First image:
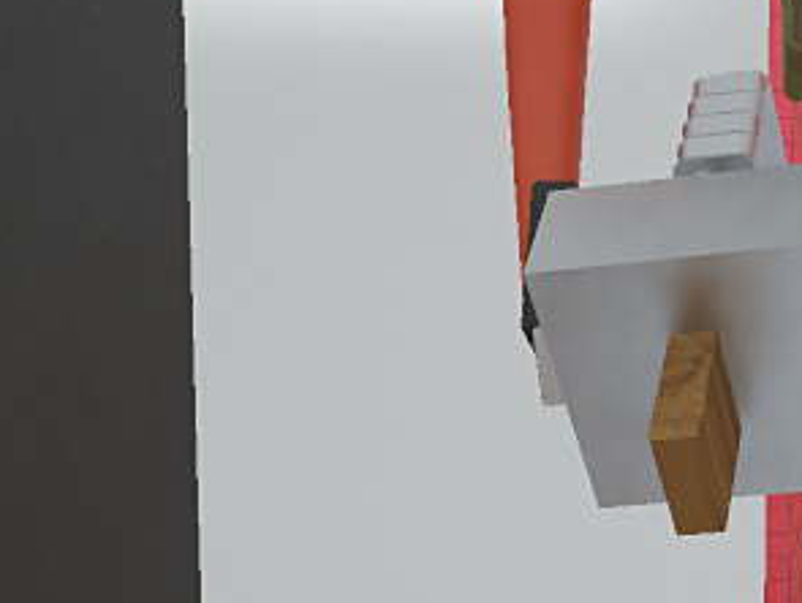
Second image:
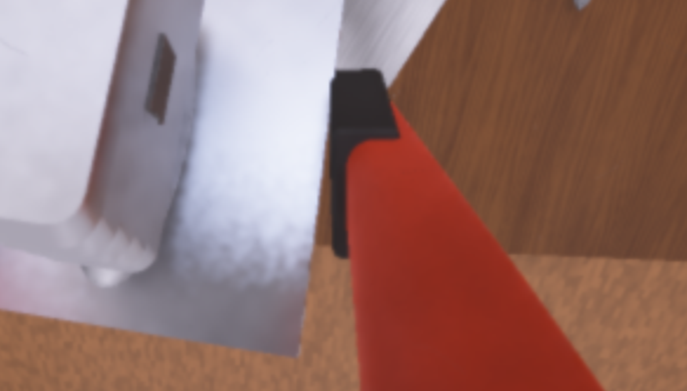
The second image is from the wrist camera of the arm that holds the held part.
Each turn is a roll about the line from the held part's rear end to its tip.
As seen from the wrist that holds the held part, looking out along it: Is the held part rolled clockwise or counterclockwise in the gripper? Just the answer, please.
Clockwise
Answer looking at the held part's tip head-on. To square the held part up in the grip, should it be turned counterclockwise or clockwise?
Clockwise
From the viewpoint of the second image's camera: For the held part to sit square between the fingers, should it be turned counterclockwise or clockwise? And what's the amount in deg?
Counterclockwise, 8 deg
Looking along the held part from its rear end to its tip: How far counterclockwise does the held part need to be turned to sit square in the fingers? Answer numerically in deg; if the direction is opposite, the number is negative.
8
